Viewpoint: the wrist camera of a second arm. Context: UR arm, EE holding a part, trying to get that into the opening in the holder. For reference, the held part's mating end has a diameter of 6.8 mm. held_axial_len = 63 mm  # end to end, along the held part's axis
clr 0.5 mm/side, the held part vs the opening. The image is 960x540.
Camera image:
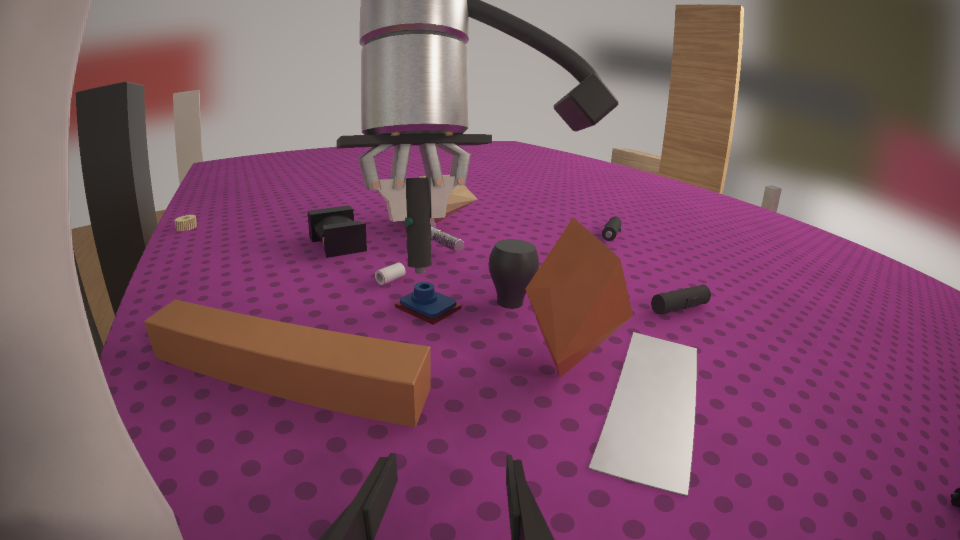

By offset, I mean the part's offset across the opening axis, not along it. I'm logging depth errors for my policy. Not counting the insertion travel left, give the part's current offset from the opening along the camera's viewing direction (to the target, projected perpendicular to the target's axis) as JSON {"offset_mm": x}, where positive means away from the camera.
{"offset_mm": -3}
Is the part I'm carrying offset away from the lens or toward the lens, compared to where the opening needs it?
It's offset toward the lens.
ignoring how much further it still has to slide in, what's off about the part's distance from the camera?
it's too close
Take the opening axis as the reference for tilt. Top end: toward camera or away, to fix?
toward
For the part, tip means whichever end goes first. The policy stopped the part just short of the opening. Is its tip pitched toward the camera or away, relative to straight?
Its tip is pitched toward the camera.
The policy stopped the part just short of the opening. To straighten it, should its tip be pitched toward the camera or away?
Its tip should be pitched away from the camera.
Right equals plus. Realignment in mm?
3 mm
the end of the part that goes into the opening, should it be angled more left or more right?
left
